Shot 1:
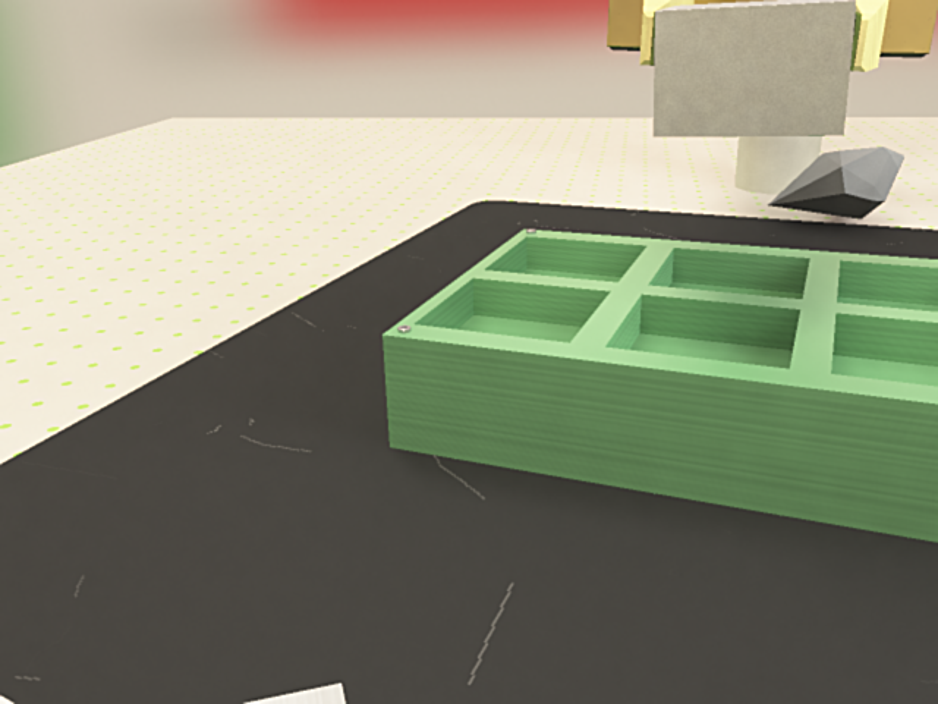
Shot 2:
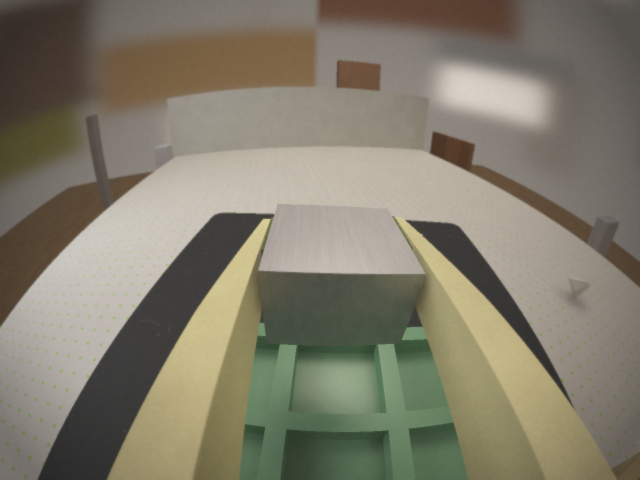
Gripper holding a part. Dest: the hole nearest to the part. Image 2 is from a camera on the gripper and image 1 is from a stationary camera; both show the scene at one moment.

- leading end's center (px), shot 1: x=749, y=123
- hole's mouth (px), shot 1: x=707, y=327
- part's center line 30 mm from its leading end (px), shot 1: x=754, y=20
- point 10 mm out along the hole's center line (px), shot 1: x=709, y=299
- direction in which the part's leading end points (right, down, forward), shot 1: [0.06, 0.93, 0.36]
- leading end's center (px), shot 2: x=331, y=300
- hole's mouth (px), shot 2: x=337, y=374
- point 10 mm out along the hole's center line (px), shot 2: x=339, y=365
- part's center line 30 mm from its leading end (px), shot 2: x=337, y=242
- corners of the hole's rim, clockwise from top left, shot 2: x=297, y=338, x=377, y=340, x=386, y=412, x=288, y=411
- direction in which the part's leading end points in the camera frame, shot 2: [-0.05, 0.87, 0.50]
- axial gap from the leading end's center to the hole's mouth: 66.8 mm
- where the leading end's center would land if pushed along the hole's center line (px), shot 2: x=326, y=377
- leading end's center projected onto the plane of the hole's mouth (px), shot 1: x=730, y=327
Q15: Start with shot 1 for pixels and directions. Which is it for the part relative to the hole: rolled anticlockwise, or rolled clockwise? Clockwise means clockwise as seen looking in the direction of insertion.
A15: anticlockwise
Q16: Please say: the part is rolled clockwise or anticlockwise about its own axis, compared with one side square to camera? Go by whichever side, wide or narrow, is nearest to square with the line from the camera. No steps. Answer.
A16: clockwise
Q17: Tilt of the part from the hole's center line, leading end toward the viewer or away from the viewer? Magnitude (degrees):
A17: 0 deg
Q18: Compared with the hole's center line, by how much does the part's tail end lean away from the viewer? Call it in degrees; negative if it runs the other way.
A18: 0
